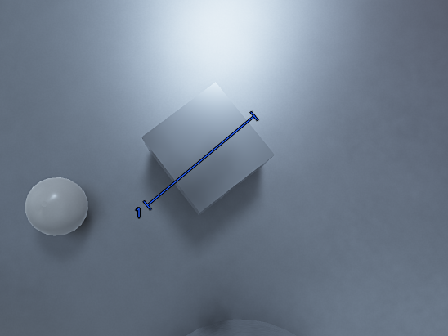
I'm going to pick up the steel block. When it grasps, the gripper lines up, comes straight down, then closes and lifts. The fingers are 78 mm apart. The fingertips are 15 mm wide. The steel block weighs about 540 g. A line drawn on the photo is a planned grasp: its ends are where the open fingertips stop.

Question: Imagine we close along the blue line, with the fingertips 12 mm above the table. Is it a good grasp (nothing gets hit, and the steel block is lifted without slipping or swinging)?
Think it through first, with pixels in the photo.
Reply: Open fingertips: (147, 205) and (254, 116)
Way in: clear.
The fingers overlap it by 18 mm from their tips.
Width at the pads: 47 mm
Once gripped, the pads press on it head-on.
Weight: about 540 g
Center of mass: (206, 153), 1 mm horizontally from the middle of where it's gripped
The pads can hold that.
Answer: Yes.
